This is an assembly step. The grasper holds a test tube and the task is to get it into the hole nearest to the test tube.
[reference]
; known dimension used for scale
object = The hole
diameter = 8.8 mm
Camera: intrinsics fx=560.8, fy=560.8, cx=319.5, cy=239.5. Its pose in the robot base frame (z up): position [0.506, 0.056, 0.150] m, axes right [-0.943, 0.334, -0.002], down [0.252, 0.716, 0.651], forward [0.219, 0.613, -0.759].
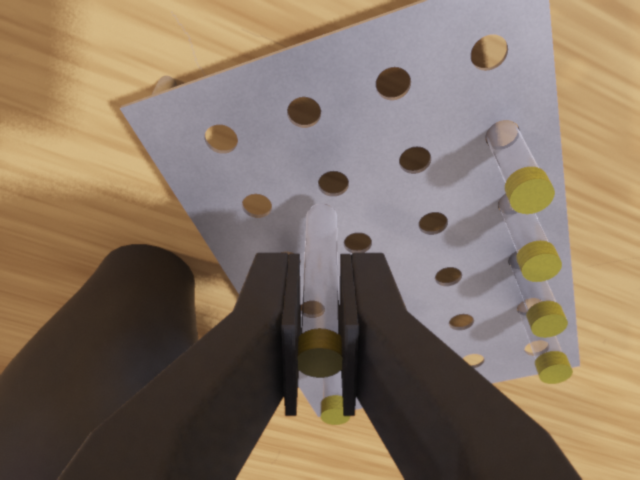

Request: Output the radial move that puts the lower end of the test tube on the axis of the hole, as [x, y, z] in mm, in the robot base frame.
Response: [-3.9, -1.2, 0.0]
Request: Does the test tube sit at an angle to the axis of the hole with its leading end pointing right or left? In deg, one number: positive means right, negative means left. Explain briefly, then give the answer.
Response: Leading end at (321, 214)
30 mm back along its center line: (320, 296)
If it were straight, that would be at (321, 296)
The difference has a component of 1.0 px left
At about 4.43 px/mm, that's 1.0 / 4.43 = 0.2 mm
Its tail end leans asin(0.2 / 30) = 0° that way
Answer: 0
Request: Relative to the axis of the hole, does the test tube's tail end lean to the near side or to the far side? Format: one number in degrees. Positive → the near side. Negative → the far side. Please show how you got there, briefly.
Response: Leading end at (321, 214)
30 mm back along its center line: (320, 296)
If it were straight, that would be at (321, 296)
The difference has a component of 0.0 px to the near side
At about 3.07 px/mm, that's 0.0 / 3.07 = 0.0 mm
Its tail end leans asin(0.0 / 30) = 0° that way
Answer: 0
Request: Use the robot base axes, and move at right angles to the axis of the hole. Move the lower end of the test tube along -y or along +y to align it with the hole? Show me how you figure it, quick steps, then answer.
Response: Move right ≈ 3.3 mm, along [-0.95, 0.32, 0.00]
Move to the far side ≈ -2.4 mm, along [0.32, 0.95, 0.00]
y: 3.3 × 0.32 + -2.4 × 0.95 = -1.2 mm
Answer: -y
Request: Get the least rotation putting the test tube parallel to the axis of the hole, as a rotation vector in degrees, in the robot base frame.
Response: [0, 0, 0]
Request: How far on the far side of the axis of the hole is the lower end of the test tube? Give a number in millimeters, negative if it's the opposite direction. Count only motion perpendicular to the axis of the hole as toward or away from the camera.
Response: 2.4
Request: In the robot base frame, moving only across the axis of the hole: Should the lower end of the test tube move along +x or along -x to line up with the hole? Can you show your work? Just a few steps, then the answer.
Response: Move right ≈ 3.3 mm, along [-0.95, 0.32, 0.00]
Move to the far side ≈ -2.4 mm, along [0.32, 0.95, 0.00]
x: 3.3 × -0.95 + -2.4 × 0.32 = -3.9 mm
Answer: -x
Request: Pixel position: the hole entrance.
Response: (333, 183)
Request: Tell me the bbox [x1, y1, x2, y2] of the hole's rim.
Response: [317, 170, 349, 196]
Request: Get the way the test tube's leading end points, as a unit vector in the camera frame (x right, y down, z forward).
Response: [0.01, -0.65, 0.76]
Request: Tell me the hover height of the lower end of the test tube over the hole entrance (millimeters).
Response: 10.7
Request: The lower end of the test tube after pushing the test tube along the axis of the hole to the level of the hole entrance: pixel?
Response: (321, 191)
